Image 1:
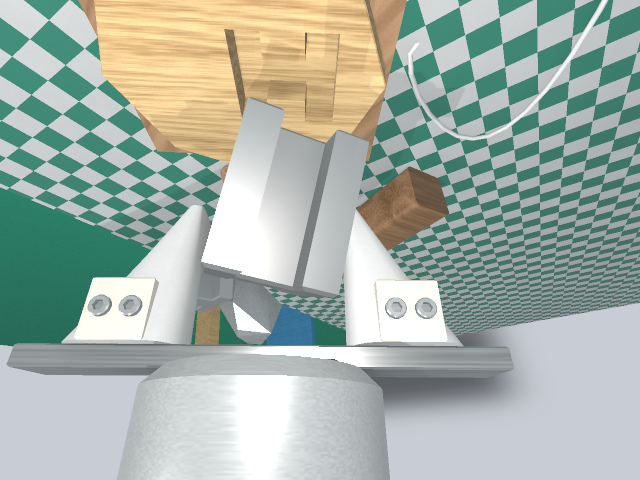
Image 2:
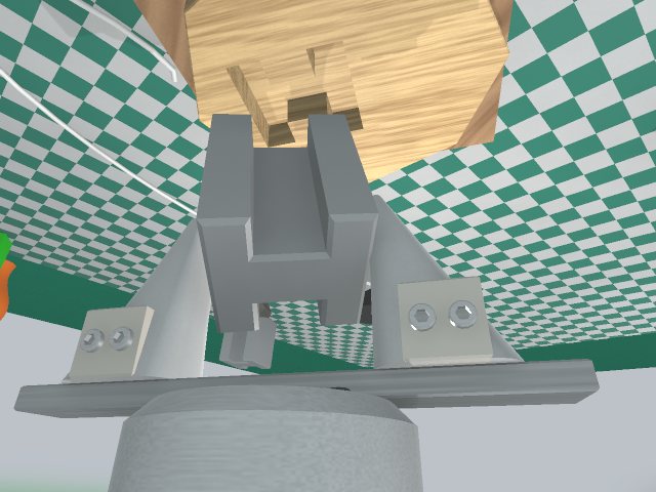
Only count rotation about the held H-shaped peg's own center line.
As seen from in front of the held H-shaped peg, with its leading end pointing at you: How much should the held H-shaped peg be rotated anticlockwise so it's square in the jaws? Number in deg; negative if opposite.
-16
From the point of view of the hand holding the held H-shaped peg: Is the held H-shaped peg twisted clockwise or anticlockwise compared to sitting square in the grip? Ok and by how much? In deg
Clockwise, 16°
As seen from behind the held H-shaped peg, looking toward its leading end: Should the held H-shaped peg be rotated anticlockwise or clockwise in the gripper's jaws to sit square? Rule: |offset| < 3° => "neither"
Anticlockwise
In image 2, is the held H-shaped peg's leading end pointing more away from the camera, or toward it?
Away
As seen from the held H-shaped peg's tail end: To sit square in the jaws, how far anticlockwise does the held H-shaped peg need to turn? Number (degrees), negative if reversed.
16
